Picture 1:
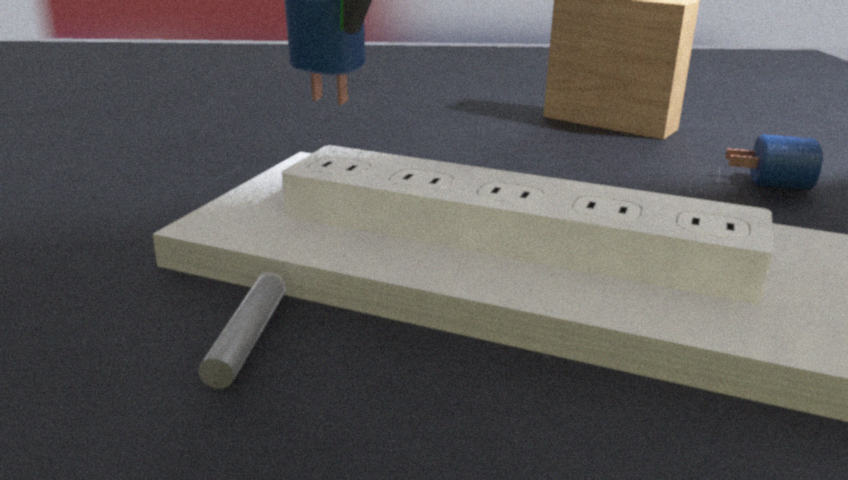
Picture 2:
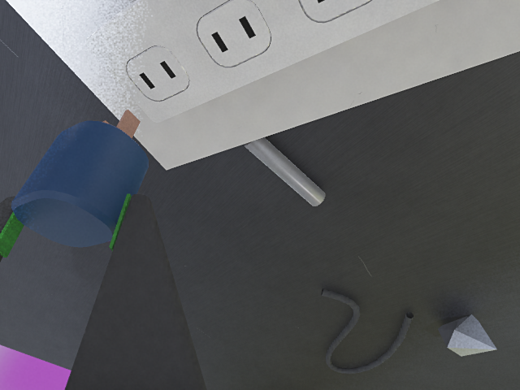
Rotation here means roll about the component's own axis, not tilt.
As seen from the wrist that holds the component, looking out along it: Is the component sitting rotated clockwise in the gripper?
No
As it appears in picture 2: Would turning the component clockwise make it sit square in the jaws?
Yes
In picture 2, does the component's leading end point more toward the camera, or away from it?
Away
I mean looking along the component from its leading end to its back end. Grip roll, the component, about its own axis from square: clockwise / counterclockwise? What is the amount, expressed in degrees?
Clockwise, 27 deg
